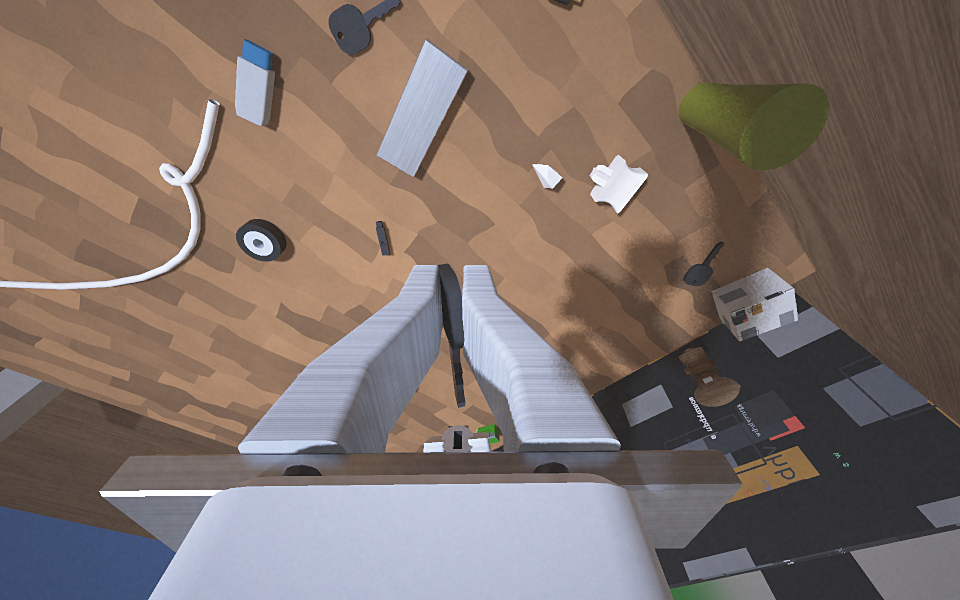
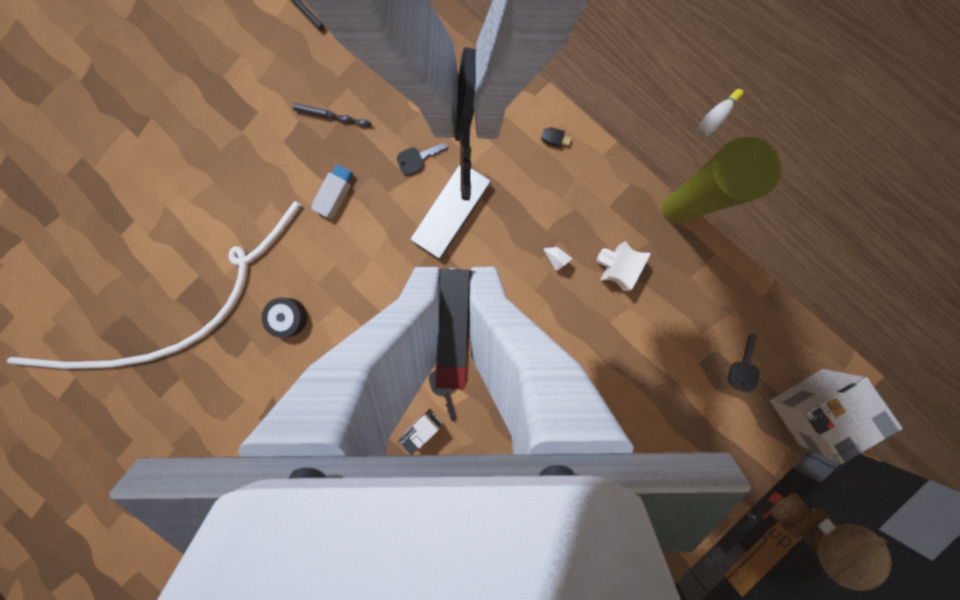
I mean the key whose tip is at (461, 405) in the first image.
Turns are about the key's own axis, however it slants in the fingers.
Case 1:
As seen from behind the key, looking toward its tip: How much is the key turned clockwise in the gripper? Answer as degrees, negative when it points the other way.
-15
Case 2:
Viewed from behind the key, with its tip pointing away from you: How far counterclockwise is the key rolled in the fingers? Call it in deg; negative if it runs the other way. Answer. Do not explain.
15
